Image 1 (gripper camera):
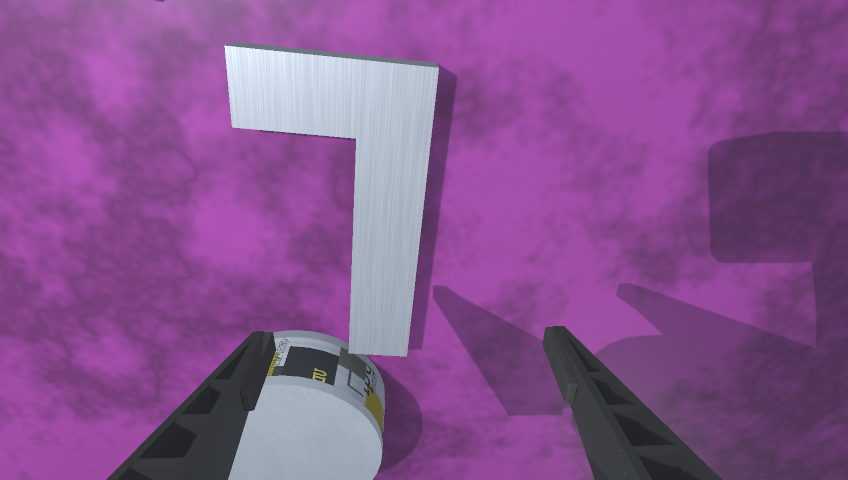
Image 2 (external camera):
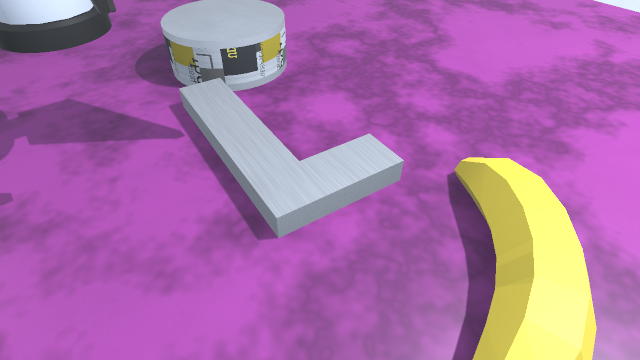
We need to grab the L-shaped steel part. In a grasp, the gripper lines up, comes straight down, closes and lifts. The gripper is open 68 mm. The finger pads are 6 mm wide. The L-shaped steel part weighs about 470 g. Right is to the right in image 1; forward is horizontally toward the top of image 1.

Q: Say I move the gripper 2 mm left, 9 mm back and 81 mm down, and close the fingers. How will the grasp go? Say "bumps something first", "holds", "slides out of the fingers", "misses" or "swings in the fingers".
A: holds
